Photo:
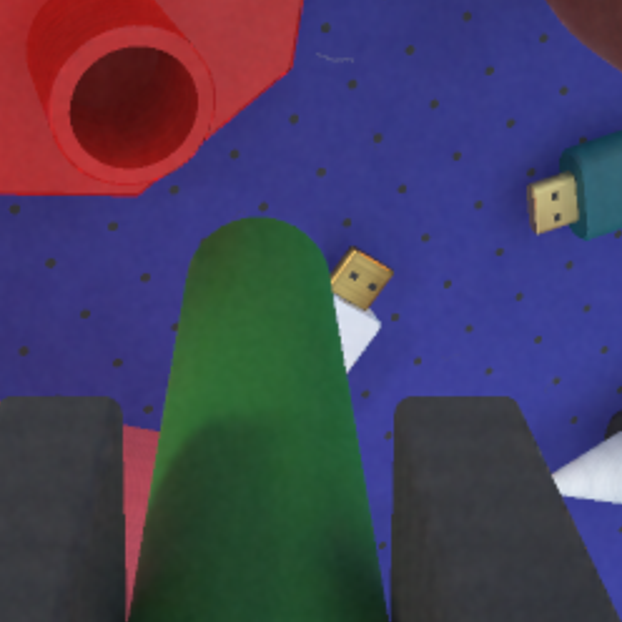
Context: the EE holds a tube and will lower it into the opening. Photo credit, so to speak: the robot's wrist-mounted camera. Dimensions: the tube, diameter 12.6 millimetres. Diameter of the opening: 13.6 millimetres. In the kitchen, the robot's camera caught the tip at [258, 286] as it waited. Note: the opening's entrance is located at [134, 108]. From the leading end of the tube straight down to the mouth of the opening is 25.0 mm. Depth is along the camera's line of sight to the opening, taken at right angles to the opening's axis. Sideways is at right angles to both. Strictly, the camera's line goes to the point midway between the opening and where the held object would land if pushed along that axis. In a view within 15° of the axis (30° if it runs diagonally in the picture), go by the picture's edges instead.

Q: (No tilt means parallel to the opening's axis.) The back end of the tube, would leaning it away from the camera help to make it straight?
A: Yes
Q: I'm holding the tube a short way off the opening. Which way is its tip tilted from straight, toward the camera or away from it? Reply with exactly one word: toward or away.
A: away
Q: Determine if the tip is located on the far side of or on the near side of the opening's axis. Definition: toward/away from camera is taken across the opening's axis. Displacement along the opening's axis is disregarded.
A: Far side
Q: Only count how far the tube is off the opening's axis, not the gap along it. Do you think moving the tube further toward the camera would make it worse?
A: No
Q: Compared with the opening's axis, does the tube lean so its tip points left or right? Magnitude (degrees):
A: 12° right
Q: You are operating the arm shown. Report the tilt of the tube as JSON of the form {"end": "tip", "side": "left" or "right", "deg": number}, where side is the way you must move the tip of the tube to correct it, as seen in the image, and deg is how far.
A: {"end": "tip", "side": "left", "deg": 12}
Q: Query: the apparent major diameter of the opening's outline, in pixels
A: 131
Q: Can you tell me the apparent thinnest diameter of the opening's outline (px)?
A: 119
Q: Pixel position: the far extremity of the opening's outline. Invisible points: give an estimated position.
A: [165, 158]
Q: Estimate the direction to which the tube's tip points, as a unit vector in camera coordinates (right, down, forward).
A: [0.00, -0.18, 0.98]
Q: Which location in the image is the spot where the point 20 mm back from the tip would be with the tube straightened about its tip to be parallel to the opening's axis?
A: [343, 423]
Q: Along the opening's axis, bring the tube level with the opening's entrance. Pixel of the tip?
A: [188, 173]
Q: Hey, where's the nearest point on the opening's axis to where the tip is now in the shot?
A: [194, 210]
